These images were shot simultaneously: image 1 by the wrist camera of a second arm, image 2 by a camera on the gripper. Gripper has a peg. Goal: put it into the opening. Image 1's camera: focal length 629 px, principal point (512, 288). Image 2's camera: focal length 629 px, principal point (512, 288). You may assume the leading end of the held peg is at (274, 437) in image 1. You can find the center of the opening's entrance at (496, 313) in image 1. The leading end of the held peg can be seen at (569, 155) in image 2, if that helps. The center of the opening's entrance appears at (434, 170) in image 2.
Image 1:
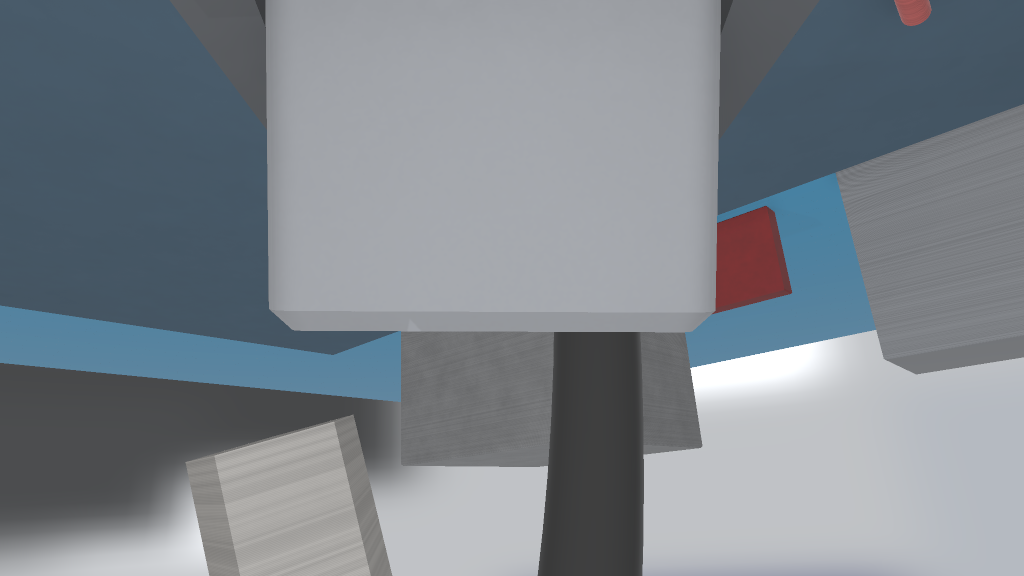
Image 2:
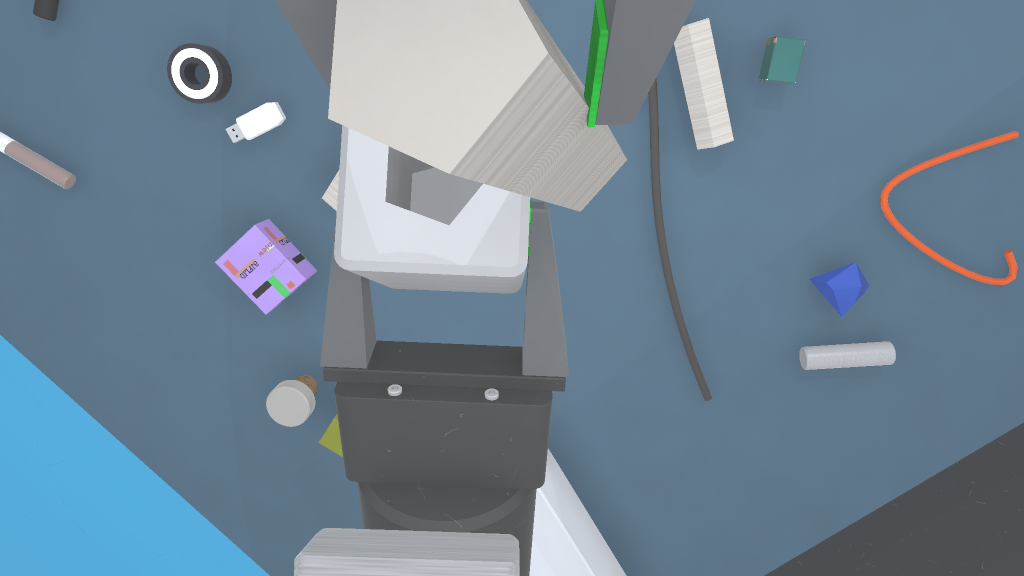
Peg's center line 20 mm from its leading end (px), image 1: (303, 565)
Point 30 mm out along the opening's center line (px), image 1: (495, 502)
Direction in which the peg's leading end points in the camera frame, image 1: [-0.27, -0.96, 0.11]
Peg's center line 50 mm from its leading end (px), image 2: (513, 114)
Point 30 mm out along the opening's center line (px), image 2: (418, 134)
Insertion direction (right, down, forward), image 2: [-0.01, 0.08, 1.00]
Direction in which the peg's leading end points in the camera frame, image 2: [0.27, -0.07, 0.96]
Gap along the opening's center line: 19.6 mm
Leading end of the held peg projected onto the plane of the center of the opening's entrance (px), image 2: (562, 176)
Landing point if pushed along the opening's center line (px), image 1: (273, 312)
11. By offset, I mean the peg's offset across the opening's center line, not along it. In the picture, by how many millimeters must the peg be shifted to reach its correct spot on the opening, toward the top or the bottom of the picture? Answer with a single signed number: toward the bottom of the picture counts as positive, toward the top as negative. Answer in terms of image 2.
-1.6 mm
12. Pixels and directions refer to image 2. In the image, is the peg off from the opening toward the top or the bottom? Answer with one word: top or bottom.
bottom
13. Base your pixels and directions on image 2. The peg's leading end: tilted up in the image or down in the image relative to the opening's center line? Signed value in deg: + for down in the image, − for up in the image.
-8
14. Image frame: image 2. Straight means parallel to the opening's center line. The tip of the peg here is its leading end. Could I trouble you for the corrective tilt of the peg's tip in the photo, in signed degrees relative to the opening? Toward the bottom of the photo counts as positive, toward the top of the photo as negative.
+8°
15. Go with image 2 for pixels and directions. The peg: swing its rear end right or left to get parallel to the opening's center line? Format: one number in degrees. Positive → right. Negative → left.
+16
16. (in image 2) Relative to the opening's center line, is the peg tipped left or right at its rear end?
Left
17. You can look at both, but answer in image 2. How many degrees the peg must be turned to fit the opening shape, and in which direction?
5° counterclockwise
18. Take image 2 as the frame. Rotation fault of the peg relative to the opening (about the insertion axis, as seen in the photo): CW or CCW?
CW
